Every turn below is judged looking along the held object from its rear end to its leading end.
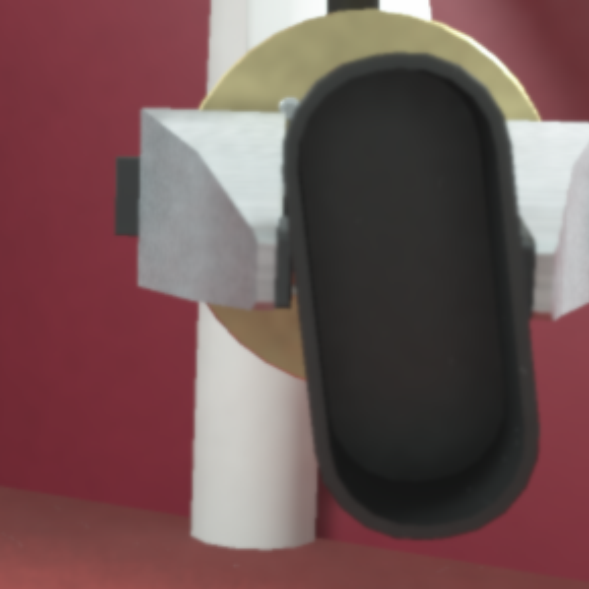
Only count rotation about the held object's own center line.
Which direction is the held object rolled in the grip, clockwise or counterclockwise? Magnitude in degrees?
9° clockwise

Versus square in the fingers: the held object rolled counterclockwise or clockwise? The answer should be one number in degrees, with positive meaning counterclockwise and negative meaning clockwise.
-9
